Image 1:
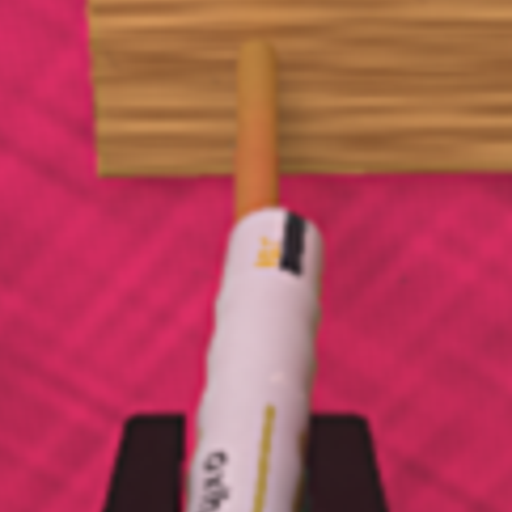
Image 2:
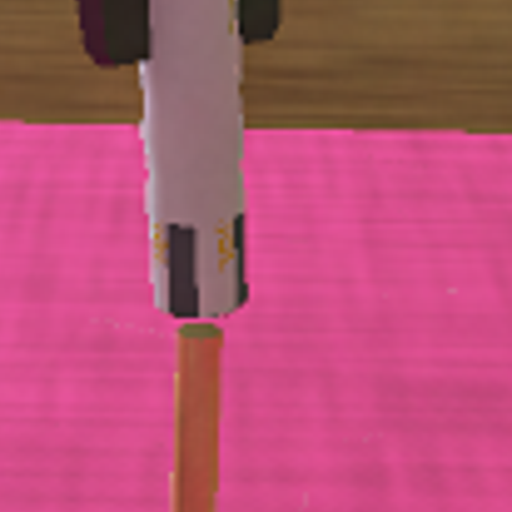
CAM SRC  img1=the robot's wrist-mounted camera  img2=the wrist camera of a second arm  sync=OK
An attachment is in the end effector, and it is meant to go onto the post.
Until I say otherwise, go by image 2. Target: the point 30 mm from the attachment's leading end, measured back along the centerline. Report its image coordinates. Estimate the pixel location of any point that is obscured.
x=189, y=55
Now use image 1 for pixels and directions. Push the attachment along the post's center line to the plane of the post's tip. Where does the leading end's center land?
x=276, y=236
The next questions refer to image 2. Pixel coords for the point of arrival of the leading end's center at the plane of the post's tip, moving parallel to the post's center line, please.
x=200, y=319
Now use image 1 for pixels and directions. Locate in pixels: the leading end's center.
x=276, y=247
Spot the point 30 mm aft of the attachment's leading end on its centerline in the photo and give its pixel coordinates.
x=254, y=423
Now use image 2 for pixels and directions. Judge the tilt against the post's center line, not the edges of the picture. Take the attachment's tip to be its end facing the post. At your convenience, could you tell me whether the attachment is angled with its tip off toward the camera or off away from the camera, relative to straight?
Away
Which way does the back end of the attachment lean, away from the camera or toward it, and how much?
Toward the camera, 3 degrees.
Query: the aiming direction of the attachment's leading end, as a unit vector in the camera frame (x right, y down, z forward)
[0.05, 0.88, 0.48]
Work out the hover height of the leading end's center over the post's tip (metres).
0.002 m
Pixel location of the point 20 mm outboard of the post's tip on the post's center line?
x=204, y=166
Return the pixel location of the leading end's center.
x=200, y=301
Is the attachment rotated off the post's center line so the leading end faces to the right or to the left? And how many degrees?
Right, 4 deg
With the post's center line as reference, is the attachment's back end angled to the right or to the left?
Left
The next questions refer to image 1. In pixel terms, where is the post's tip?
x=256, y=257
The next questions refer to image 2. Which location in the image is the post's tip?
x=199, y=330
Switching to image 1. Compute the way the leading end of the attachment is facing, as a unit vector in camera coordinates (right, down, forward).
[0.08, -0.42, 0.91]
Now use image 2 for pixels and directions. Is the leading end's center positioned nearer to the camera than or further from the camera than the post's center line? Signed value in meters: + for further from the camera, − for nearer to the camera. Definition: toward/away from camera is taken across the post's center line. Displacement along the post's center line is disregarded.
0.004
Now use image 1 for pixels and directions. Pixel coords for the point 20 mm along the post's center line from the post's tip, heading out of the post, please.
x=255, y=368
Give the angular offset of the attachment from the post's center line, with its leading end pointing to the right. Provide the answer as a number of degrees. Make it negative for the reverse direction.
5
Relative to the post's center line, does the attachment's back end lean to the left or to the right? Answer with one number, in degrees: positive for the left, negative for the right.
5
